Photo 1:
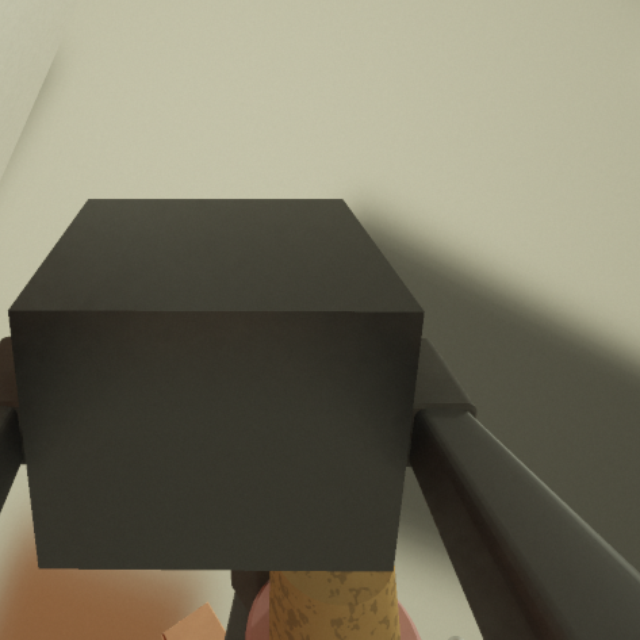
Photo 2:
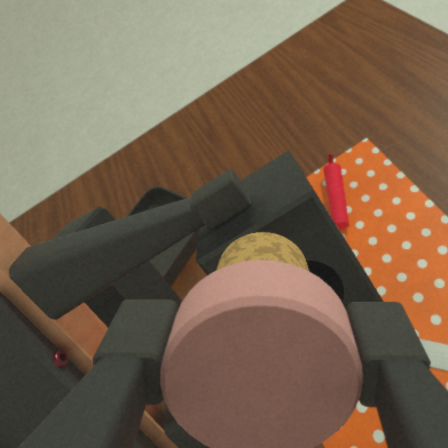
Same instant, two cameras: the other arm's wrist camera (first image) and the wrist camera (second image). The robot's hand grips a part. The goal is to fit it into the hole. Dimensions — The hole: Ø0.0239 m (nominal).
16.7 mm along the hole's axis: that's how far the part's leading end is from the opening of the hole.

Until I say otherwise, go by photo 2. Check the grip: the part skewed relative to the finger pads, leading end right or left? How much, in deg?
0 degrees

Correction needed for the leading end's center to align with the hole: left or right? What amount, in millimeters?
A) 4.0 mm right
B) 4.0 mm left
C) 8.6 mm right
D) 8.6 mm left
C

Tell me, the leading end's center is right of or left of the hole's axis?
left

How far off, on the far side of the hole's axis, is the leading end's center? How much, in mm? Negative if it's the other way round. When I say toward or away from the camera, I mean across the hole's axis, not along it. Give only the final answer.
-21.8

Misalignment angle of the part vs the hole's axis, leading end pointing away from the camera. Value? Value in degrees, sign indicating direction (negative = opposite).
2

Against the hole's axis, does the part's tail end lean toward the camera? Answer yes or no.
yes

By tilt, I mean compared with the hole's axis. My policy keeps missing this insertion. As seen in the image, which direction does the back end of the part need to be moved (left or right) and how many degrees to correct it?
Right, 6 degrees
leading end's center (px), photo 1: (330, 542)
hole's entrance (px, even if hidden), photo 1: (198, 459)
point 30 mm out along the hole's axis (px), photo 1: (199, 589)
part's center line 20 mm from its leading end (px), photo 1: (333, 635)
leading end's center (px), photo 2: (262, 273)
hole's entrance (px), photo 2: (303, 297)
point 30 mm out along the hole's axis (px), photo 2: (329, 379)
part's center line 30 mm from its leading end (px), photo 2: (261, 372)
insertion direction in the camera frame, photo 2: [-0.11, -0.29, 0.95]
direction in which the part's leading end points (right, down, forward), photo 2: [0.00, -0.29, 0.96]
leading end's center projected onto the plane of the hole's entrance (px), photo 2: (256, 239)
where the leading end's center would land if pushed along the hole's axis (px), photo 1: (336, 466)
